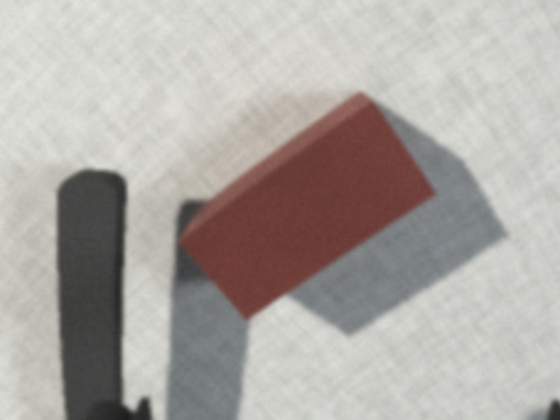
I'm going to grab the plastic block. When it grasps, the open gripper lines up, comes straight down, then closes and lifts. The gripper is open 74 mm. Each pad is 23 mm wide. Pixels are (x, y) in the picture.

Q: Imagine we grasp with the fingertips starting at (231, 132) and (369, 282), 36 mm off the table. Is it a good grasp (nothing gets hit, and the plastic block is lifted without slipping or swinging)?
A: Yes
